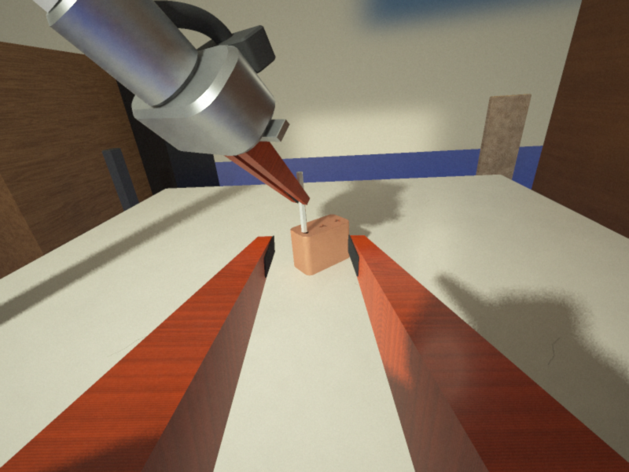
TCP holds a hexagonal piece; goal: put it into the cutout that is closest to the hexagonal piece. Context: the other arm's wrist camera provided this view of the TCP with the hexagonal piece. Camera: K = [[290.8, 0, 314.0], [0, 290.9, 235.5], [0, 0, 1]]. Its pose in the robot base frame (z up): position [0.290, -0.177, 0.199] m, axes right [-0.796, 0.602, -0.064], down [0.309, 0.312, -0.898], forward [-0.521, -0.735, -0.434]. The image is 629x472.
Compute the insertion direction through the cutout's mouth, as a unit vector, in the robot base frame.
[0.00, 0.00, -1.00]
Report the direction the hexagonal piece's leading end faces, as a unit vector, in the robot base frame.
[0.00, 0.00, -1.00]
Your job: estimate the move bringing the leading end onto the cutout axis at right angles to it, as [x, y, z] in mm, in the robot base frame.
[-1.1, 0.6, 0.0]
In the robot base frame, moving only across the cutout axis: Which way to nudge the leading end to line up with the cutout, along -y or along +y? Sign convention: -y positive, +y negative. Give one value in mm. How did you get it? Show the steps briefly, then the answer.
Move right ≈ 1.2 mm, along [-0.84, 0.55, 0.00]
Move to the far side ≈ 0.1 mm, along [-0.55, -0.84, 0.00]
y: 1.2 × 0.55 + 0.1 × -0.84 = 0.6 mm
So: -0.6
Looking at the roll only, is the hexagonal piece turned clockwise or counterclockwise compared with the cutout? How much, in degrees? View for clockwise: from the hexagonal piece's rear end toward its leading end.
Unclear from this view: probably between 2 degrees clockwise and 74 degrees counterclockwise. A closer look or another angle would help.
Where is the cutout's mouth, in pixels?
[305, 232]
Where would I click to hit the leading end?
[304, 231]
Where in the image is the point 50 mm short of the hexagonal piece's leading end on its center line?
[301, 190]
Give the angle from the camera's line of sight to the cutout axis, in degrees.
65 degrees
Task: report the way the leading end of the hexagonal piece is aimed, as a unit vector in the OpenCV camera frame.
[0.06, 0.90, 0.43]
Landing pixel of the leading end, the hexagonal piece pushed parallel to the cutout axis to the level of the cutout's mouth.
[304, 232]
